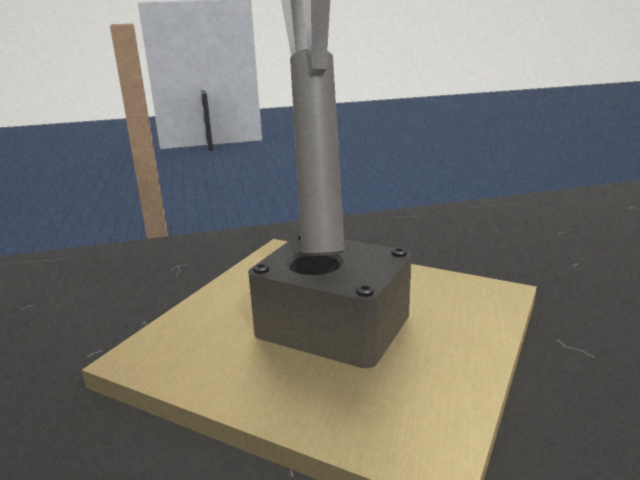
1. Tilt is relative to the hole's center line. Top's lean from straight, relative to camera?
22° away from the camera.
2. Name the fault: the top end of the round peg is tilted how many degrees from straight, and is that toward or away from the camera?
22 degrees away from the camera
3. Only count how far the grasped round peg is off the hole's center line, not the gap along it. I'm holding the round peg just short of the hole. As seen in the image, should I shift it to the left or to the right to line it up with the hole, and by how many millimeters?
To the left, 4.0 mm
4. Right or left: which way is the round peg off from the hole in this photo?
It's off to the right.
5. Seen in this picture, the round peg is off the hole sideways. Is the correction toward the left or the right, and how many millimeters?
Toward the left, 4.0 mm
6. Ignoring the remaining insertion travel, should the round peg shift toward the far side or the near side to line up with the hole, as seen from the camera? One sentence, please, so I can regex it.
It should shift toward the far side.
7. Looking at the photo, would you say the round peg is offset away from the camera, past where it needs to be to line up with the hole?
No
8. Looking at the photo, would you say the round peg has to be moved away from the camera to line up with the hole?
Yes
